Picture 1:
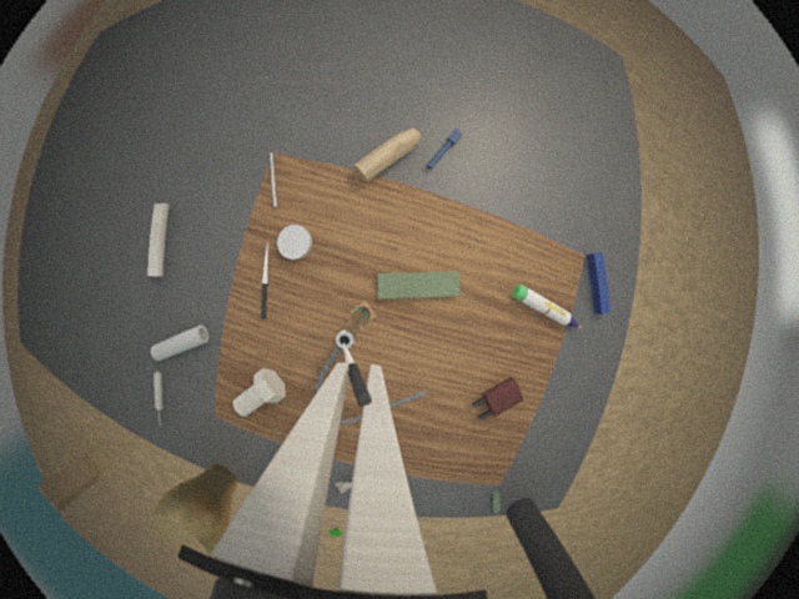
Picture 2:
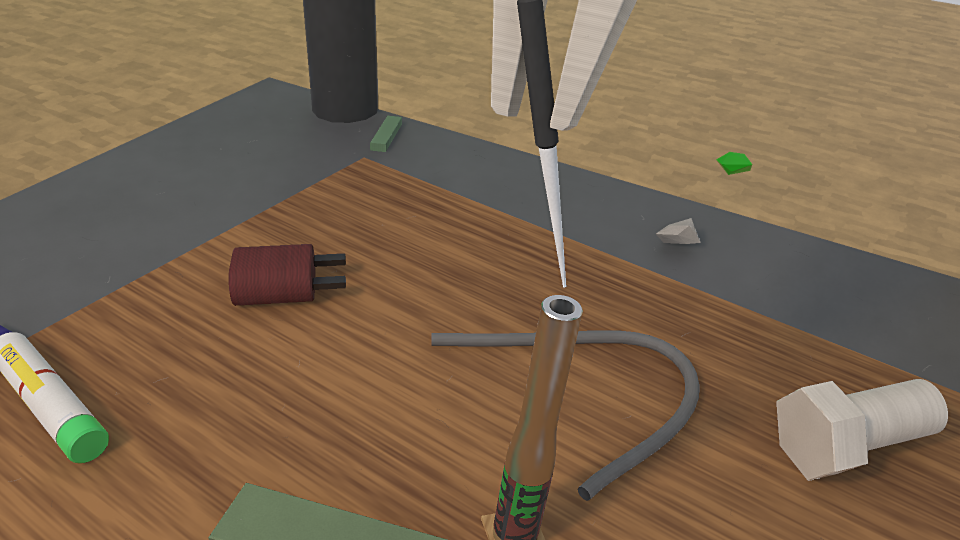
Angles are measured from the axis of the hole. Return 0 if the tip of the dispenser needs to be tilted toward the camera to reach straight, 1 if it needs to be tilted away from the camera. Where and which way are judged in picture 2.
1
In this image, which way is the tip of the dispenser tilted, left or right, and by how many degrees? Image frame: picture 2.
Right, 16.0 degrees
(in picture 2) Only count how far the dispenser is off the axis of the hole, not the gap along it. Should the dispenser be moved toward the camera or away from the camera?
toward the camera
